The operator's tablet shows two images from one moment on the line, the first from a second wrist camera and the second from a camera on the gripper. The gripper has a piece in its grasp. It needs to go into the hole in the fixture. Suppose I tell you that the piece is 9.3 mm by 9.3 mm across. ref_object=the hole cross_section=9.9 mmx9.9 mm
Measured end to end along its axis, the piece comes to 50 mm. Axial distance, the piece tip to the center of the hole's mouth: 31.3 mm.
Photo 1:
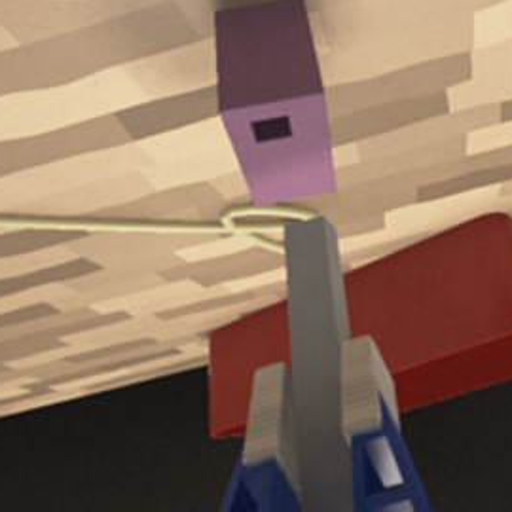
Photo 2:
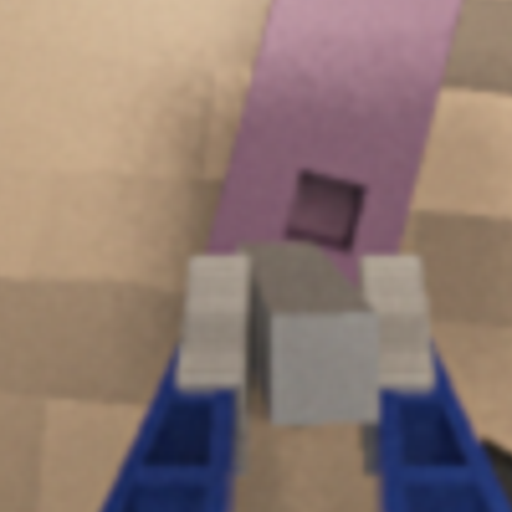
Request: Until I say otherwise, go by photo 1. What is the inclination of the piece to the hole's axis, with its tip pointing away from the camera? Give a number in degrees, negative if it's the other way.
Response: -4
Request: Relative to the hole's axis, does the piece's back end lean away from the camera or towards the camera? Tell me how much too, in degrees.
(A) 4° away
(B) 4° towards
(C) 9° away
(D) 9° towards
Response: A
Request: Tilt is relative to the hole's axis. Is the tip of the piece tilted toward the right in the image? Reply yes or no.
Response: yes
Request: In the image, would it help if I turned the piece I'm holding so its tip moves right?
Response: No
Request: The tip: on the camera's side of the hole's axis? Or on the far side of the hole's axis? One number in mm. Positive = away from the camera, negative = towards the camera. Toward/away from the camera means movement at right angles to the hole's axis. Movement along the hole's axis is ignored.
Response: -5.9
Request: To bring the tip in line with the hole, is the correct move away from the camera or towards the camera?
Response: Away
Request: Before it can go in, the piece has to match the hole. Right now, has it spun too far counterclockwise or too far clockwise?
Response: counterclockwise
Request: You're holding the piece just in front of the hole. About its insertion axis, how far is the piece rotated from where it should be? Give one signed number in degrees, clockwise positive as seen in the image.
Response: -15°
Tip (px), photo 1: (310, 226)
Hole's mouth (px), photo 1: (272, 129)
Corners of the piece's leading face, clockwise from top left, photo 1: (283, 224), (323, 215), (336, 228), (298, 237)
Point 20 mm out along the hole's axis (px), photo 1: (280, 197)
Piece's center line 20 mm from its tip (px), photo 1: (319, 326)
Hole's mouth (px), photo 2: (325, 212)
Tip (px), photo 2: (276, 281)
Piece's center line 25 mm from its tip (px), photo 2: (296, 317)
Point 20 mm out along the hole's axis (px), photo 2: (331, 234)
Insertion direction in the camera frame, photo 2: [-0.03, 0.04, 1.00]
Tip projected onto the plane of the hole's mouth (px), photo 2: (274, 238)
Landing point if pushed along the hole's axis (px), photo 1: (292, 113)
